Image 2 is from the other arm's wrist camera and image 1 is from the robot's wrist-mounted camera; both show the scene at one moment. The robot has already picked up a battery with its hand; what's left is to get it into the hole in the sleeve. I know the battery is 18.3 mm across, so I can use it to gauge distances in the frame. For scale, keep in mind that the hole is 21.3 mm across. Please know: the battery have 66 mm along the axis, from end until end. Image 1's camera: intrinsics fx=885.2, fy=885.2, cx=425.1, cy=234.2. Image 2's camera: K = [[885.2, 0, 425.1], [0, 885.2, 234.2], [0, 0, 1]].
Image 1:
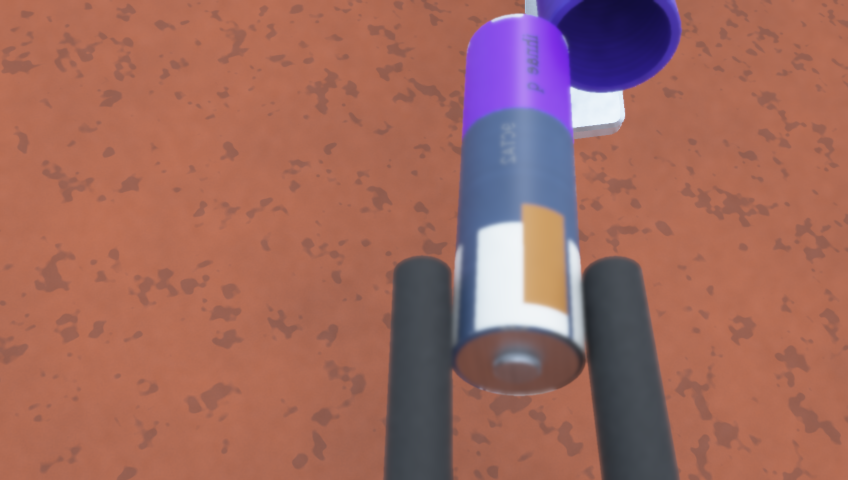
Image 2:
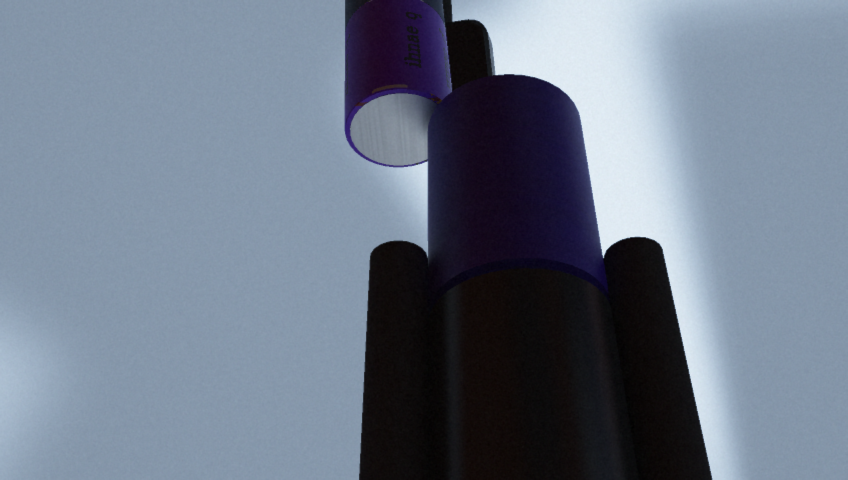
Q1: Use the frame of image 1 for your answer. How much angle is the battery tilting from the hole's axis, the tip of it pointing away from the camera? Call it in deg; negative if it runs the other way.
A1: 0
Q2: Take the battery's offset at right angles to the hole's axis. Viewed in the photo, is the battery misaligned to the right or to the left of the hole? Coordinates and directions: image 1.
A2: Left
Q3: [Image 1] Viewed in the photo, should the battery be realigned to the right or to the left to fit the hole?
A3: Right
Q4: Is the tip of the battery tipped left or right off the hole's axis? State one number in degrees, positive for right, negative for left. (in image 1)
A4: 3
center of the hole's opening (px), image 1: x=610, y=41
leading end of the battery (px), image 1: x=517, y=54
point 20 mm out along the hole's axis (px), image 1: x=625, y=116
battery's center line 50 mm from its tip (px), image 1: x=517, y=275
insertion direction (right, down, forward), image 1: [0.01, -0.76, 0.65]
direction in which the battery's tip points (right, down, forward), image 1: [0.07, -0.77, 0.63]
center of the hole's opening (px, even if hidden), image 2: x=503, y=131
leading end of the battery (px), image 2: x=400, y=131
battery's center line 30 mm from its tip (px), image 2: x=394, y=16
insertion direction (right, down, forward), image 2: [0.00, 0.78, -0.63]
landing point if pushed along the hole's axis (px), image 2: x=400, y=135
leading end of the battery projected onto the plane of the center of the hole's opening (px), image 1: x=517, y=50
